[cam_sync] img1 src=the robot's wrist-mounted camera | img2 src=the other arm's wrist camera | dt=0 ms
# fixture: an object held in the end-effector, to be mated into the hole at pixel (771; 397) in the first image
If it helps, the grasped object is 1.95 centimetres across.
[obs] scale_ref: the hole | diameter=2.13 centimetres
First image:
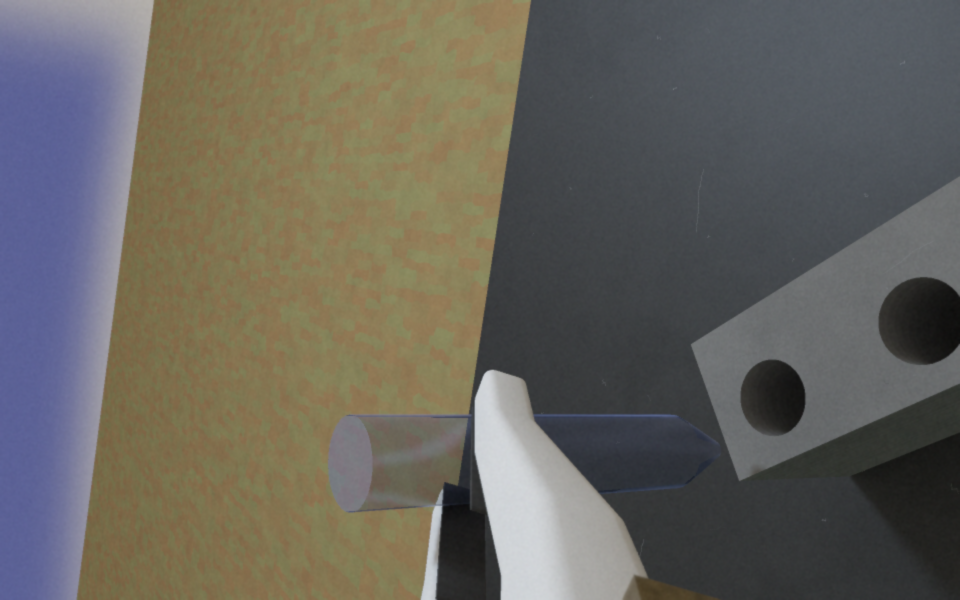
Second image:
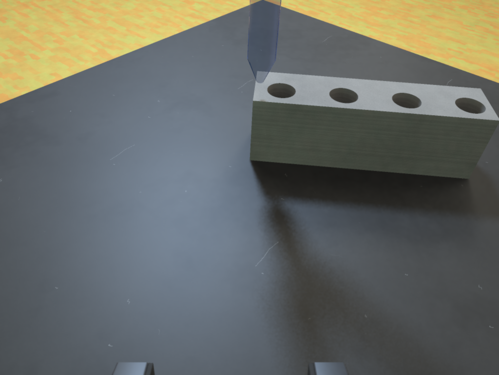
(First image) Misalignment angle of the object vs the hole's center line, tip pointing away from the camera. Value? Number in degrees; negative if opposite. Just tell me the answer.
1
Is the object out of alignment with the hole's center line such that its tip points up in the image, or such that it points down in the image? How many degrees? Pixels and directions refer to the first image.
Up, 1 degree
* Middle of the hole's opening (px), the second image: (281, 90)
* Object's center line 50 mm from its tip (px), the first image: (581, 454)
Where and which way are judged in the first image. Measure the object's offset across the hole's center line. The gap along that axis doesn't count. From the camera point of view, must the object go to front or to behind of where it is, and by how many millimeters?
To front, 11.2 mm
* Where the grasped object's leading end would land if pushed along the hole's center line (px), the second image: (259, 95)
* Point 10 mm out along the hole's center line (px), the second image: (282, 78)
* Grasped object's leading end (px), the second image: (260, 81)
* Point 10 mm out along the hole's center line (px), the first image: (748, 396)
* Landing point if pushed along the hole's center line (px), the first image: (739, 449)
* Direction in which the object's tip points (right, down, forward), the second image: [-0.04, 0.71, 0.70]
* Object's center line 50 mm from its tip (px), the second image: (264, 10)
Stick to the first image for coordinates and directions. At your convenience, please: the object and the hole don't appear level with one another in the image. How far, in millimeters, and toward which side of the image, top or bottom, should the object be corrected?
Toward the top, 14.7 mm
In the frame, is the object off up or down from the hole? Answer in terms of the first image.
down
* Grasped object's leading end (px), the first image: (714, 449)
